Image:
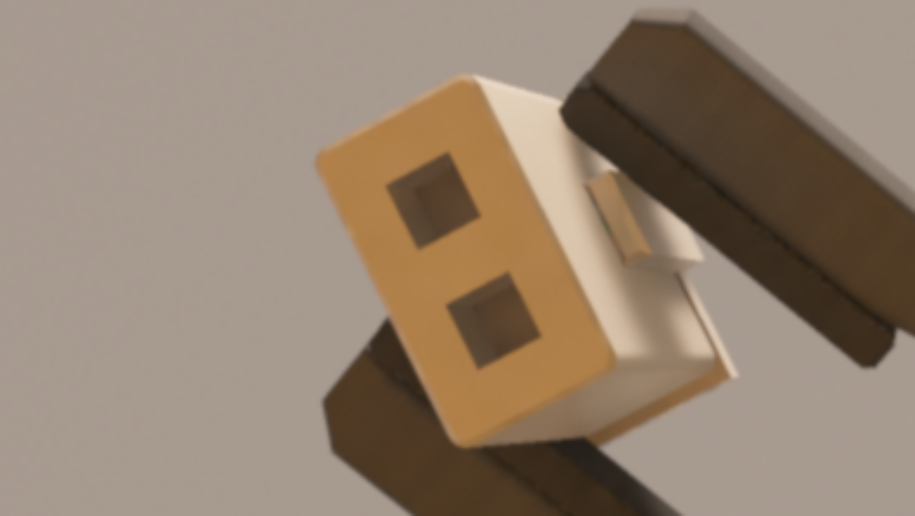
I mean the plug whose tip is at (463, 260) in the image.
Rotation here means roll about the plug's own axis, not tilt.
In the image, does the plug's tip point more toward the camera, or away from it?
toward
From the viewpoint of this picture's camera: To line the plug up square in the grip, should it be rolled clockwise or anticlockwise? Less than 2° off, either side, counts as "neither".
anticlockwise
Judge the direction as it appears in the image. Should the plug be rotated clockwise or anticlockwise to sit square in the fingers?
anticlockwise
